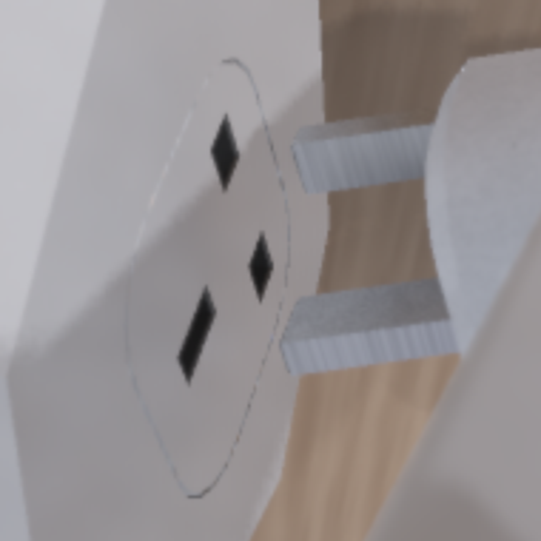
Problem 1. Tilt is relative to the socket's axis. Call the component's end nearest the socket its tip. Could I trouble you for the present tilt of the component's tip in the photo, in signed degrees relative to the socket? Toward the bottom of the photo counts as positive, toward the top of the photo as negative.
+13°
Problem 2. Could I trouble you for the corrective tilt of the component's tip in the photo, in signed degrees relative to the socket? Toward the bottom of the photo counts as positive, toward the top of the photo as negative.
-13°
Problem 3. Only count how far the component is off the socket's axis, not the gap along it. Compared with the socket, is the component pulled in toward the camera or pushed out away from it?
Pulled in
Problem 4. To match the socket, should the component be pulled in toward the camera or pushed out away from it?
Pushed out
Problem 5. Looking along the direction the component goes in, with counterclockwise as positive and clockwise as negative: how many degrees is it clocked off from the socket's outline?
-20°
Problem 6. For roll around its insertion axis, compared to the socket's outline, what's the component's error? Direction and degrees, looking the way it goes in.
Clockwise 20°
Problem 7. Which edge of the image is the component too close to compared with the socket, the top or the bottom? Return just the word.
bottom
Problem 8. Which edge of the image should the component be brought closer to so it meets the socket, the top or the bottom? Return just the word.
top
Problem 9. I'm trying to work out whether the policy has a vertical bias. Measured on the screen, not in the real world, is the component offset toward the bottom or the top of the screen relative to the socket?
Bottom
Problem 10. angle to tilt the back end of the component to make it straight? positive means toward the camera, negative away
-3°
